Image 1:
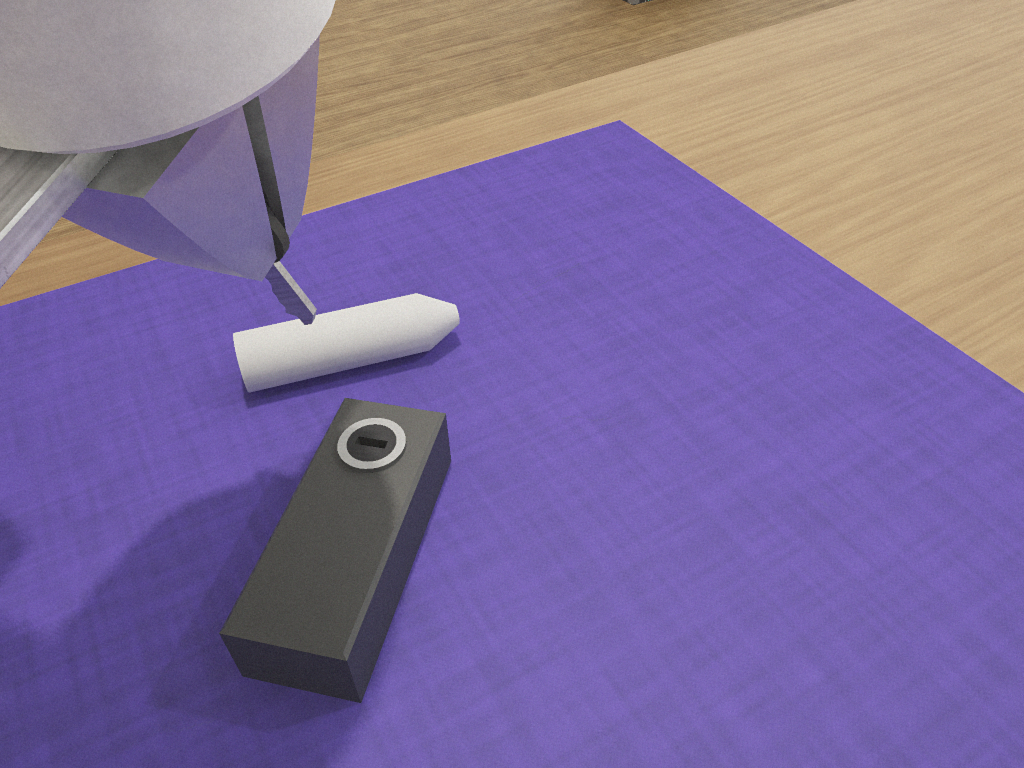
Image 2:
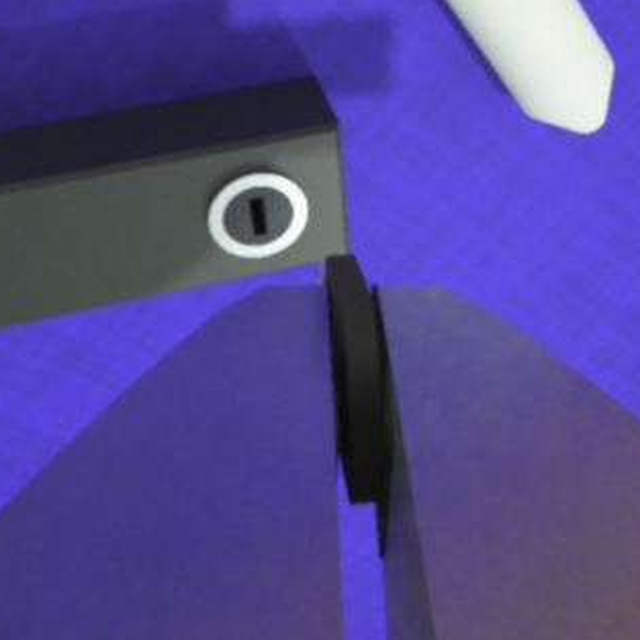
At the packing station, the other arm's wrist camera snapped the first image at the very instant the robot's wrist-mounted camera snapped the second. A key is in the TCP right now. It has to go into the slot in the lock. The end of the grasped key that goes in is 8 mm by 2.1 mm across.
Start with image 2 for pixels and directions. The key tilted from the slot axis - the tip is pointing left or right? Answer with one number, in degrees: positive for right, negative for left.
2
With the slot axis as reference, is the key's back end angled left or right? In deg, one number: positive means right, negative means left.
-2
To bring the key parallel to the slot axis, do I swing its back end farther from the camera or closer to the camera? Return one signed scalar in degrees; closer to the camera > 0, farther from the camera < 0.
-22
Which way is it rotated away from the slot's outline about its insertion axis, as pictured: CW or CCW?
CW
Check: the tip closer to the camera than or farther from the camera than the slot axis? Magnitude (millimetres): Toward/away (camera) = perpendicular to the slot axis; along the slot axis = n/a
Closer, 12 mm
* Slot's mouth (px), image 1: (371, 442)
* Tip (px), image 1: (309, 321)
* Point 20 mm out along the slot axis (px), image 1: (360, 391)
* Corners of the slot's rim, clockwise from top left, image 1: (358, 436), (388, 441), (384, 448), (355, 443)
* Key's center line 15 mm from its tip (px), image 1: (275, 278)
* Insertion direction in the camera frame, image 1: [0.02, 0.72, 0.70]
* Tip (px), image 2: (324, 279)
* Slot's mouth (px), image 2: (258, 216)
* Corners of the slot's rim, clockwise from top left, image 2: (248, 199), (263, 196), (268, 233), (254, 236)
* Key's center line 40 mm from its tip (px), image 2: (360, 403)
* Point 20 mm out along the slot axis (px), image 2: (277, 281)
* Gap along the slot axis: 37 mm
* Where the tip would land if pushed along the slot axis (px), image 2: (278, 153)
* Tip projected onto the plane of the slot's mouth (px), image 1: (335, 422)
